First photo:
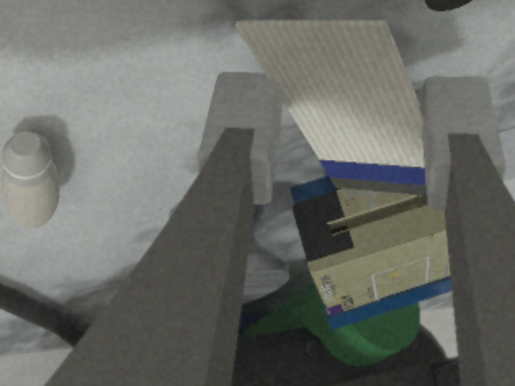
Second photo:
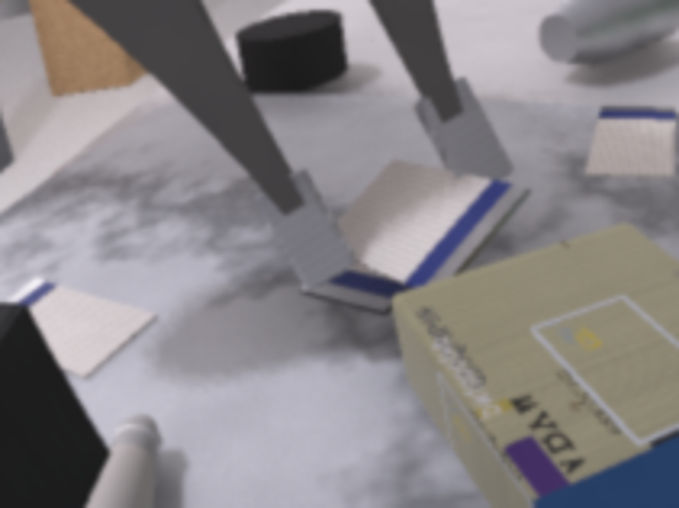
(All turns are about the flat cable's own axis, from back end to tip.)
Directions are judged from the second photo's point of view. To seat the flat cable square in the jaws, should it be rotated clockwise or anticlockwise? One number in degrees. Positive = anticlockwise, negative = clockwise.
-13
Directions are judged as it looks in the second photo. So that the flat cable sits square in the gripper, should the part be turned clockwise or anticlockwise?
clockwise
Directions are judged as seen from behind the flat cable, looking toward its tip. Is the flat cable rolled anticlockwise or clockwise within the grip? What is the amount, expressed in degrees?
clockwise, 13°
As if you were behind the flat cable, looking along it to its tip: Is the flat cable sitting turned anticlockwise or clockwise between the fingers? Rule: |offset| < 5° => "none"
clockwise
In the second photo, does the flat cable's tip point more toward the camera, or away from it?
toward
